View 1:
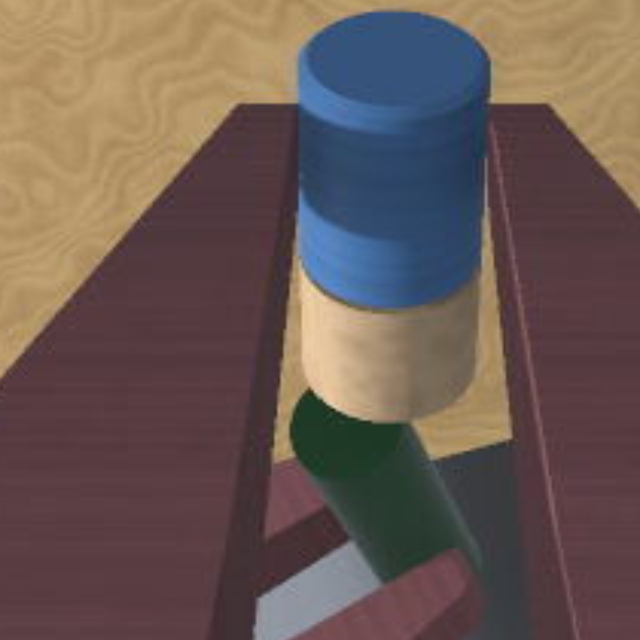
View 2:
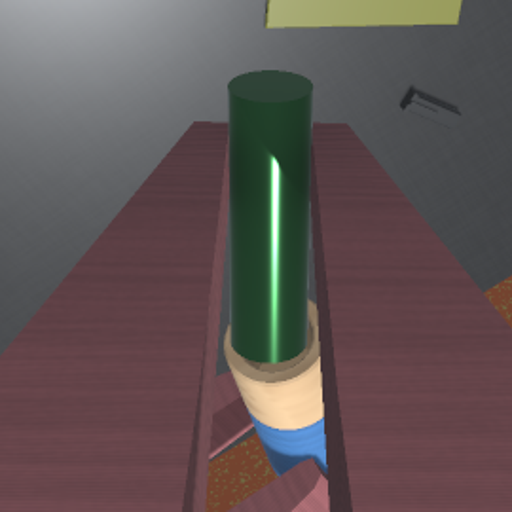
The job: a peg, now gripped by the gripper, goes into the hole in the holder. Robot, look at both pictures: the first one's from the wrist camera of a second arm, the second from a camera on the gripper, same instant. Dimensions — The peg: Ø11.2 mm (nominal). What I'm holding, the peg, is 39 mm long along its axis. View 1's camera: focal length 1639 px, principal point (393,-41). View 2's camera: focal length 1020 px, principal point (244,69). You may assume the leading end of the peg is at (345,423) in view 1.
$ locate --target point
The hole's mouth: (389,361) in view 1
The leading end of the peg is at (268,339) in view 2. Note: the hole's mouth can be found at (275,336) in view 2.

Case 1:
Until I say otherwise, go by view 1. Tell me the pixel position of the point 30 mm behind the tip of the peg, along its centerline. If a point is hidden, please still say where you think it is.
(414,539)
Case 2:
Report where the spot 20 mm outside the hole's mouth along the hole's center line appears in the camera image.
(386,510)
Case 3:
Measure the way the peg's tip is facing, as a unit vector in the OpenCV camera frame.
[-0.23, -0.63, -0.74]
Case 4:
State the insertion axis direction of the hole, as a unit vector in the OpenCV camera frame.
[0.01, -0.87, -0.50]
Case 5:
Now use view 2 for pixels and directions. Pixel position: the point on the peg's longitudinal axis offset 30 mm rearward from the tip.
(270,151)
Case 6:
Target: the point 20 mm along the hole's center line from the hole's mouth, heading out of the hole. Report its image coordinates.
(247,256)
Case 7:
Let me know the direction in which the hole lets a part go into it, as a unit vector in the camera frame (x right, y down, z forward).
[0.21, 0.72, 0.66]
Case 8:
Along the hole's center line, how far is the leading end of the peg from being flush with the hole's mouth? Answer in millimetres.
6 mm
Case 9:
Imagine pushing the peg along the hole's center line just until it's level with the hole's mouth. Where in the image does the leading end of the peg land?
(277,362)
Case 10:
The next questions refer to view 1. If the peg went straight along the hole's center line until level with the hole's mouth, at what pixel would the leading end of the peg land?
(345,375)
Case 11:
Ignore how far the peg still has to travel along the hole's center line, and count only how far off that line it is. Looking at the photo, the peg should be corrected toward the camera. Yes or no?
No
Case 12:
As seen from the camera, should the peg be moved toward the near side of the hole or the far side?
far
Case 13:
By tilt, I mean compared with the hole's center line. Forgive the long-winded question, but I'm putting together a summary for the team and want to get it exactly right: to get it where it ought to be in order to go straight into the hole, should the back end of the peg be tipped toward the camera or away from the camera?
Toward
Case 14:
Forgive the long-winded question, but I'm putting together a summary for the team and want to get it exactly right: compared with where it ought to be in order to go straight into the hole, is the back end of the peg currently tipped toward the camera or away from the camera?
Away
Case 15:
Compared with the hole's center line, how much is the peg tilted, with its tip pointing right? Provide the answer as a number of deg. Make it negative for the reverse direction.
-14
